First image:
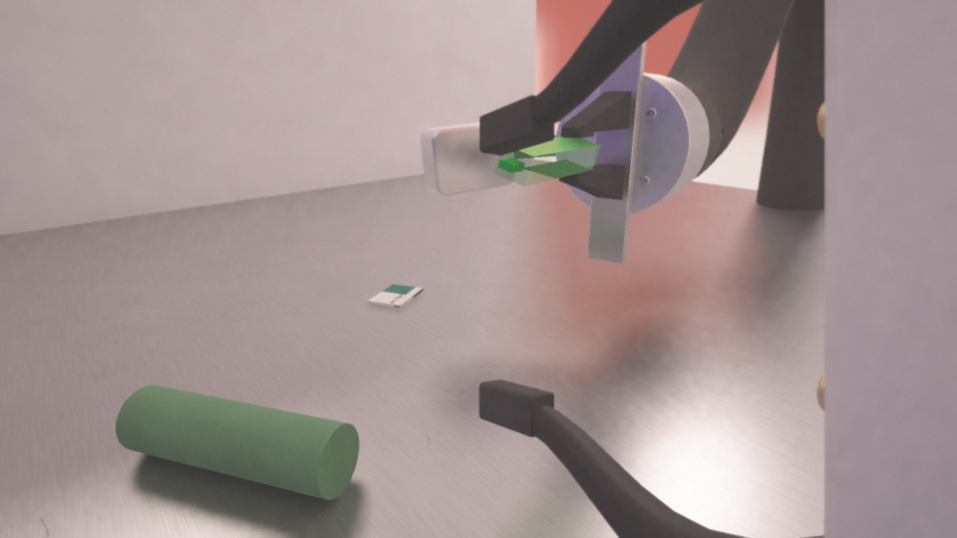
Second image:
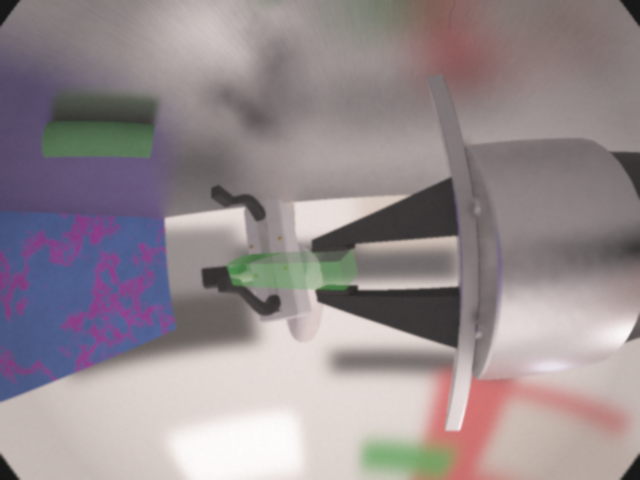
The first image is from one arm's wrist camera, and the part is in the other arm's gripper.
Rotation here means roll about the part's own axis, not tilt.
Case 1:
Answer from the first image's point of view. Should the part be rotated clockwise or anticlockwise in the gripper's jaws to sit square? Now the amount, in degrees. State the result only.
16° anticlockwise

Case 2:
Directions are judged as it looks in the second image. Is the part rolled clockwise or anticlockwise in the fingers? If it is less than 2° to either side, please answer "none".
Anticlockwise

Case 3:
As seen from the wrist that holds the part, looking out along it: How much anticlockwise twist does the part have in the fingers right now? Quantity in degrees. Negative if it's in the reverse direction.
+16

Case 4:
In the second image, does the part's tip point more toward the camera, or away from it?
Away
